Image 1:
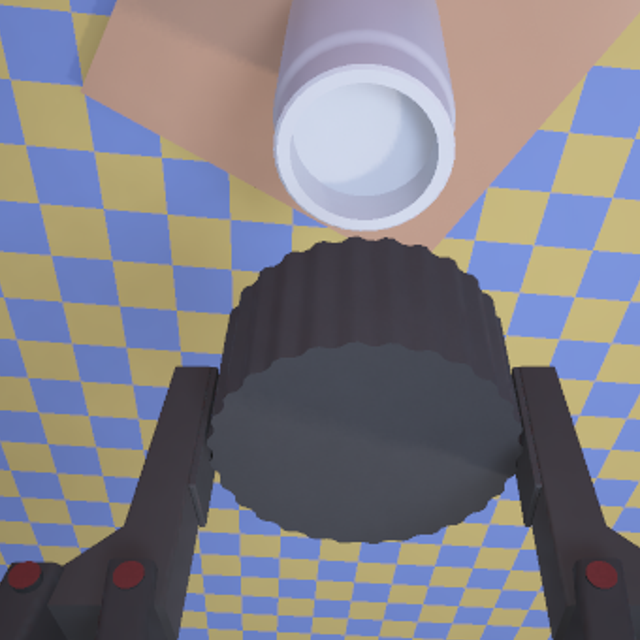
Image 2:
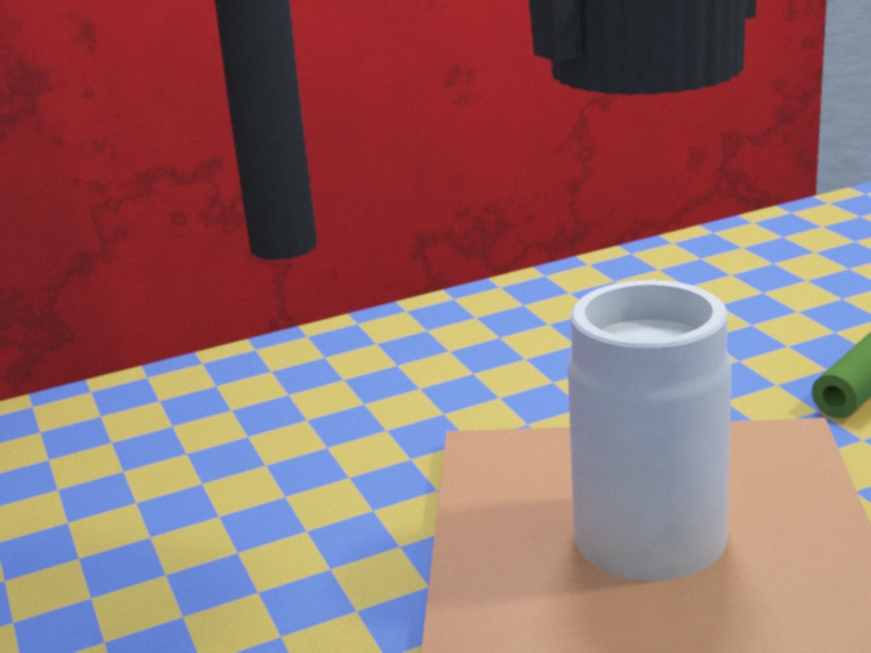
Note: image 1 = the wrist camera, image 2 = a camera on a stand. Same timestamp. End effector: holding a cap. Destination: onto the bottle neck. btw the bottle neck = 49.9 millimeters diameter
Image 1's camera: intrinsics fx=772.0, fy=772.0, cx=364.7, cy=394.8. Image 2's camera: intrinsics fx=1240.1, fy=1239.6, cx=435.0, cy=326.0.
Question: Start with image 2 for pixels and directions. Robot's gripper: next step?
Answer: It's lined up and straight, so guide it straight on.
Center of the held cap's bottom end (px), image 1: [364, 351]
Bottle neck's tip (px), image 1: [364, 156]
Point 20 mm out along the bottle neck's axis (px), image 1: [364, 195]
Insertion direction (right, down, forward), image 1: [0.00, -0.72, 0.69]
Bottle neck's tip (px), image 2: [648, 310]
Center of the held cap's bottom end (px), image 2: [646, 69]
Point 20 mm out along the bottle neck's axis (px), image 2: [647, 253]
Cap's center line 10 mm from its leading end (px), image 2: [646, 35]
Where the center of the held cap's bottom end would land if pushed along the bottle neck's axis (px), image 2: [648, 310]
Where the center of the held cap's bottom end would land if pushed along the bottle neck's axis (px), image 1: [364, 156]

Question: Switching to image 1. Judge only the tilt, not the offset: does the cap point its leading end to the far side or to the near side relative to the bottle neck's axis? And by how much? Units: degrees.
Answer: 0 degrees
